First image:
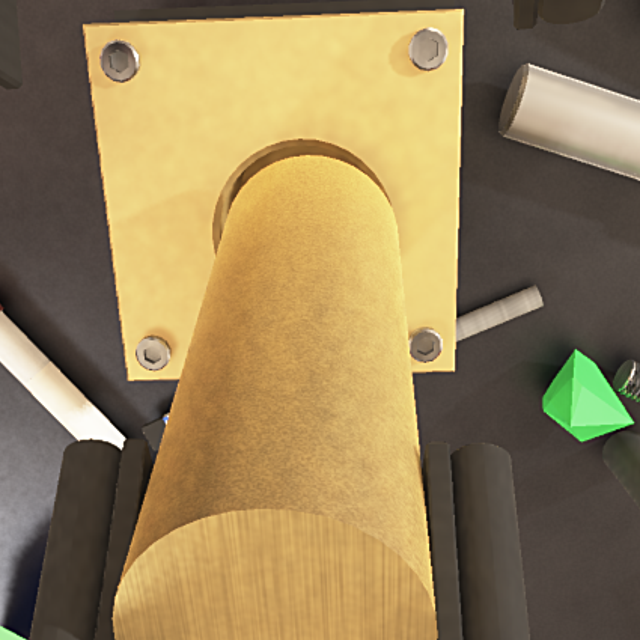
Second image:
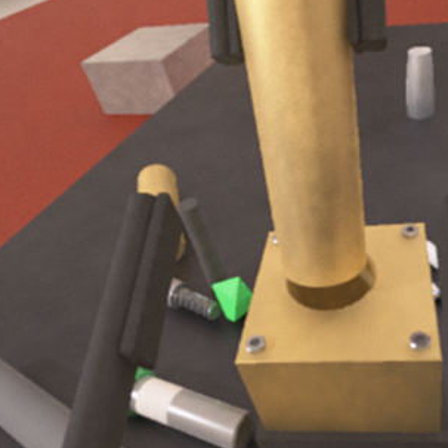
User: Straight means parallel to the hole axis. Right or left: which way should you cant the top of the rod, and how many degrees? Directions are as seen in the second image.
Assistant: Left, 4 degrees
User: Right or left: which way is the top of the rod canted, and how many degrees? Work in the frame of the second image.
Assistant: Right, 4 degrees
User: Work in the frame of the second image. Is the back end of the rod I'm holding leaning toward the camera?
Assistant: No.
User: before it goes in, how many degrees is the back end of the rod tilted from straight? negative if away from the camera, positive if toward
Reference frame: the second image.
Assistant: -11°
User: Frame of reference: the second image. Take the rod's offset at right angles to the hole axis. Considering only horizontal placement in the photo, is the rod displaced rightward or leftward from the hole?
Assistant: It's displaced leftward.
